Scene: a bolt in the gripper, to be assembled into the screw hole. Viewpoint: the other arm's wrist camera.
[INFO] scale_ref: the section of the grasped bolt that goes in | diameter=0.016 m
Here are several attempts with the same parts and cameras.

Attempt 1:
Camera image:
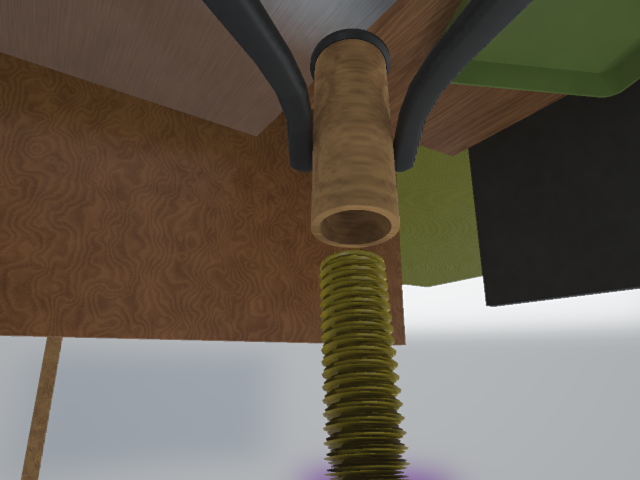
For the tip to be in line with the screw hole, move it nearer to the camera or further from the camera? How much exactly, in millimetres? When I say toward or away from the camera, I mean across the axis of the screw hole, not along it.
Nearer, 3 mm
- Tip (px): (351, 265)
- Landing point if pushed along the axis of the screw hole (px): (351, 235)
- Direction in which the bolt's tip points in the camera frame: [-0.02, -0.83, 0.55]

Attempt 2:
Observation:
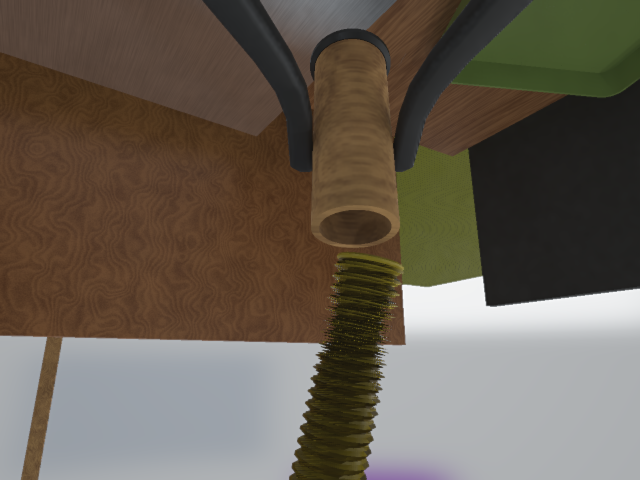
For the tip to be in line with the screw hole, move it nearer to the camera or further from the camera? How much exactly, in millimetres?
Further, 1 mm
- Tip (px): (370, 260)
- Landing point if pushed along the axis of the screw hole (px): (368, 226)
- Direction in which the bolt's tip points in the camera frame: [0.21, -0.96, 0.18]

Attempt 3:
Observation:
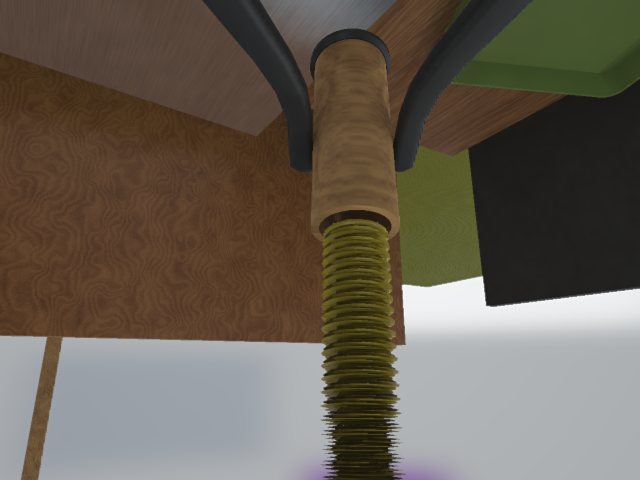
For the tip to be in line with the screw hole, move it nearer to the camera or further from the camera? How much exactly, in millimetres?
0 mm
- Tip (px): (355, 233)
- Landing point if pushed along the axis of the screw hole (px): (355, 228)
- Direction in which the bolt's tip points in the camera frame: [0.01, -0.89, 0.46]
